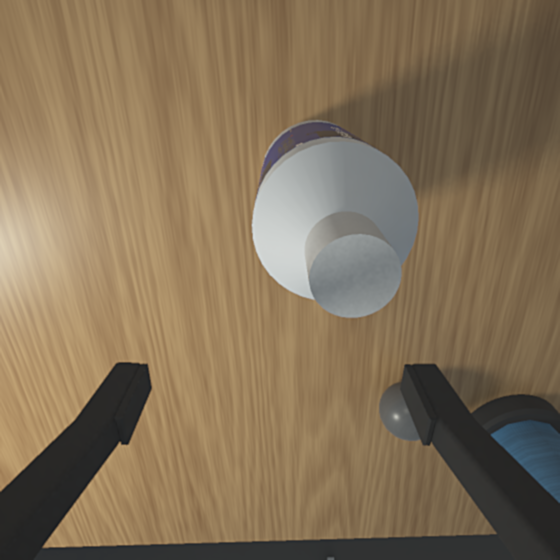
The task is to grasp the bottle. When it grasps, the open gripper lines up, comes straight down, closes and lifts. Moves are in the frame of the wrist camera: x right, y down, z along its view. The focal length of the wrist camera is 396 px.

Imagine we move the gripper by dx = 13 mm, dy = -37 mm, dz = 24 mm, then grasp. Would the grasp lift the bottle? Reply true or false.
true
